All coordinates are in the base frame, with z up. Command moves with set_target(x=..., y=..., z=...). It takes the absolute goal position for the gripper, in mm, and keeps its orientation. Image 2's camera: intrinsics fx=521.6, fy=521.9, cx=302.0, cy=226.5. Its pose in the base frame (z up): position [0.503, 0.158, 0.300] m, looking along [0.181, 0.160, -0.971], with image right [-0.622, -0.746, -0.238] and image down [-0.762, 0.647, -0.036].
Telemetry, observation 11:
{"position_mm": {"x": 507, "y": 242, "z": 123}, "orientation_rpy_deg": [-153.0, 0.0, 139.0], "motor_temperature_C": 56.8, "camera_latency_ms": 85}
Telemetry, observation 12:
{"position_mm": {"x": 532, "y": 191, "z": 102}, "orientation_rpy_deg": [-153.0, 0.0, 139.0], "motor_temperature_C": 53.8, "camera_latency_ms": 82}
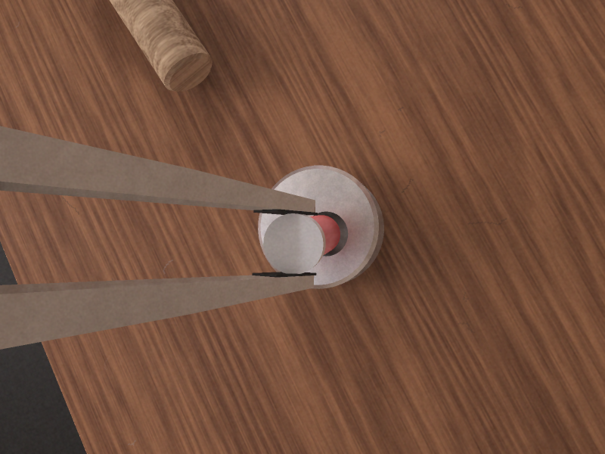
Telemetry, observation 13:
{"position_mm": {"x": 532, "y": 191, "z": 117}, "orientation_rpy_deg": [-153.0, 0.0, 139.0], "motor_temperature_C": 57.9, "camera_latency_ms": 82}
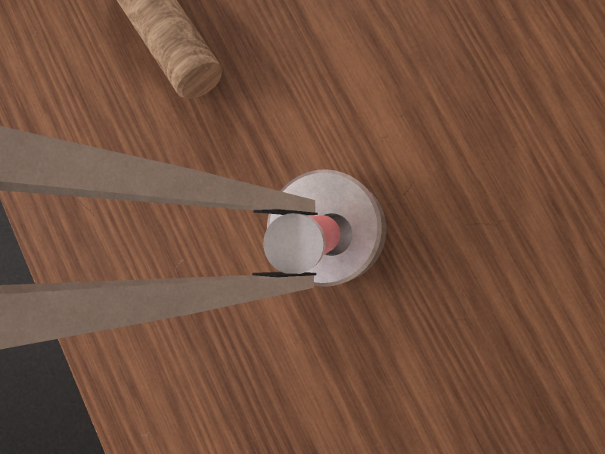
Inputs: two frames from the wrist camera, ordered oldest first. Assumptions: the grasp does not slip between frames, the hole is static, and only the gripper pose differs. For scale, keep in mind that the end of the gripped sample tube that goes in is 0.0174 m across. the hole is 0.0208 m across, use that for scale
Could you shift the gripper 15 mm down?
set_target(x=532, y=191, z=102)
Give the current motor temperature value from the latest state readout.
57.9 C
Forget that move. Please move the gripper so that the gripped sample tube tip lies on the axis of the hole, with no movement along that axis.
set_target(x=531, y=190, z=117)
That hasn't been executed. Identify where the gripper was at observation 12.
{"x": 532, "y": 191, "z": 102}
